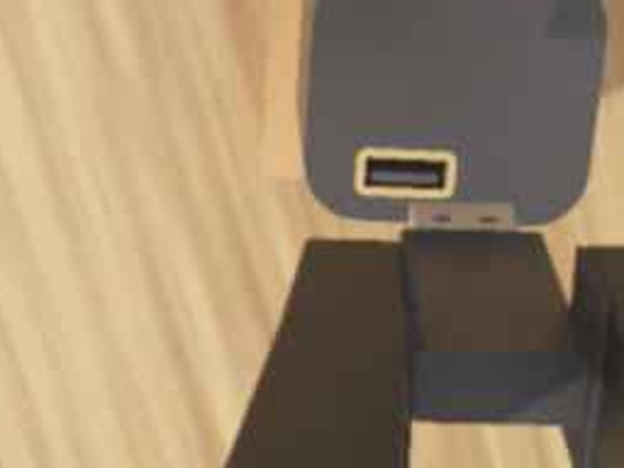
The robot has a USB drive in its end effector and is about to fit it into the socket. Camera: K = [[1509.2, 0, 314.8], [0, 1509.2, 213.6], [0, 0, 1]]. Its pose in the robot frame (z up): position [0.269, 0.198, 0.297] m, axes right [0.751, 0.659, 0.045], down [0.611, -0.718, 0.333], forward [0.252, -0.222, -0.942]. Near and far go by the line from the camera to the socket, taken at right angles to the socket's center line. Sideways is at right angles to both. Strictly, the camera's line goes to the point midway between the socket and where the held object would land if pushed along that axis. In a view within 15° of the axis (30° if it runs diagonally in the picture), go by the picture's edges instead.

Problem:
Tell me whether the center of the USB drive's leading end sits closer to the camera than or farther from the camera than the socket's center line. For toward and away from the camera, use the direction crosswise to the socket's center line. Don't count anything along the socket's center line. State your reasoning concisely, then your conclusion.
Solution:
Tip at (459, 219), socket at (405, 173)
Gap along the axis ≈ 41.5 mm
Pushed straight in, it lands at (421, 123)
Its miss has a component of 41.8 px closer to the camera
Scale that way ≈ 6.51 px/mm
Offset = 41.8 / 6.51 = 6.4 mm
Answer: Closer
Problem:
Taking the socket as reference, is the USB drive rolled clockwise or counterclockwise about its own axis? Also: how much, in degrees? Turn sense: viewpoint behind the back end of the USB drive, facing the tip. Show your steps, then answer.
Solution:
Across its tip, its midline runs from (409, 218) to (510, 220)
Matched to the socket, that would run from (409, 216) to (509, 222)
So it's rolled about 2° counterclockwise
Answer: 2° counterclockwise
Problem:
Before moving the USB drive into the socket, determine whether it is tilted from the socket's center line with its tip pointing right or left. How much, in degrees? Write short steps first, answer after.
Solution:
Tip at (459, 219)
30 mm back along its center line: (485, 328)
If it were straight, that would be at (500, 320)
The difference has a component of 16.7 px left
At about 9.98 px/mm, that's 16.7 / 9.98 = 1.7 mm
Its back end leans asin(1.7 / 30) = 3° that way, so its tip points right
Answer: 3° right
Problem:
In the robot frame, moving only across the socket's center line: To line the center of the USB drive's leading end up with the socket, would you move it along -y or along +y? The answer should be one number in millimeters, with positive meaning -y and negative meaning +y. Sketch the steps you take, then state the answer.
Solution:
Move right ≈ -4.6 mm, along [0.48, 0.88, 0.00]
Move farther from the camera ≈ 6.4 mm, along [0.88, -0.48, 0.00]
y: -4.6 × 0.88 + 6.4 × -0.48 = -7.1 mm
Answer: 7.1
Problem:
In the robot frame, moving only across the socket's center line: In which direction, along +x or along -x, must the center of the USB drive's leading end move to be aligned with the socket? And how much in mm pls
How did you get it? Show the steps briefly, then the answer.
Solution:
Move right ≈ -4.6 mm, along [0.48, 0.88, 0.00]
Move farther from the camera ≈ 6.4 mm, along [0.88, -0.48, 0.00]
x: -4.6 × 0.48 + 6.4 × 0.88 = 3.4 mm
Answer: 3.4 mm +x
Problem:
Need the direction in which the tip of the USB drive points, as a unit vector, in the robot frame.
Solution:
[0.02, 0.05, -1.00]
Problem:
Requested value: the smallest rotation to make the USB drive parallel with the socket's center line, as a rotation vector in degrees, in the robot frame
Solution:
[-3, 1, 0]
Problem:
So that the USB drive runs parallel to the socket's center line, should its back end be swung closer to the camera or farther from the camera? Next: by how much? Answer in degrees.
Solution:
1° closer
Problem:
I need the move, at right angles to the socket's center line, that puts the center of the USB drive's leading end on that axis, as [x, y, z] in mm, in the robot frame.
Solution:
[3.5, -7.1, 0.0]
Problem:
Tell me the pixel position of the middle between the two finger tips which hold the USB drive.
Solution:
(486, 334)
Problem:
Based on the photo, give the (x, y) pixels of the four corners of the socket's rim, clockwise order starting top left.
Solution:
(365, 156), (448, 159), (445, 190), (362, 187)
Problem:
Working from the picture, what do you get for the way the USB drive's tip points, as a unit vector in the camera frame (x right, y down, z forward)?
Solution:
[0.00, -0.36, 0.93]
